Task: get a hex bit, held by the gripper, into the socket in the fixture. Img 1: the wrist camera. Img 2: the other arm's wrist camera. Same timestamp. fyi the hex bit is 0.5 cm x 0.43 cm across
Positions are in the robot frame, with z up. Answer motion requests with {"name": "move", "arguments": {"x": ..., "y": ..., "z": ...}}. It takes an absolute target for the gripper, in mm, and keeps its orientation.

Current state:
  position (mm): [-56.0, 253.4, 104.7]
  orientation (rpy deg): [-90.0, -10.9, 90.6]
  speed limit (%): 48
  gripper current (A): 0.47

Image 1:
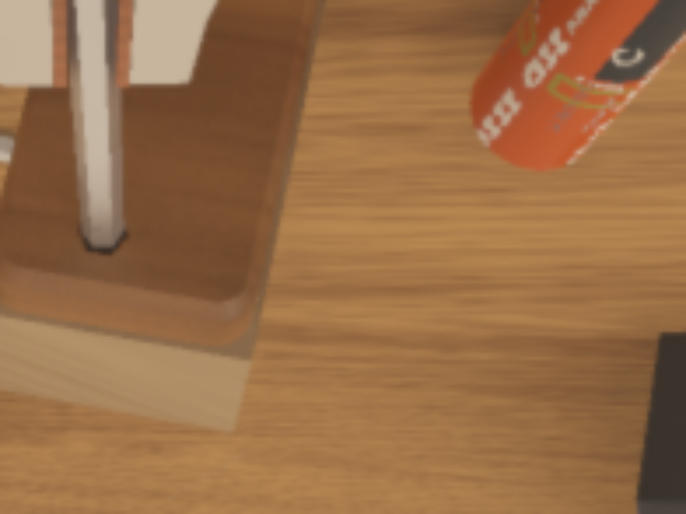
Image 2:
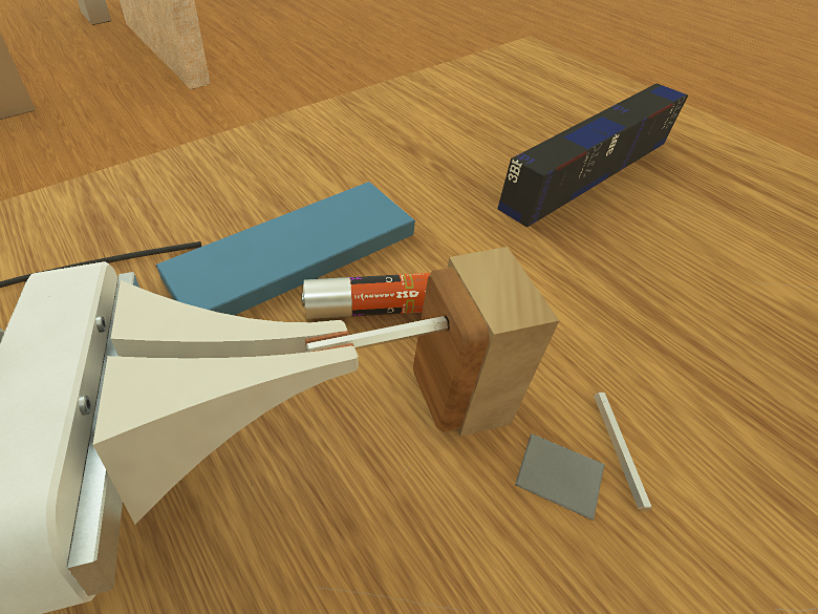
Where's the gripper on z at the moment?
104.7 mm
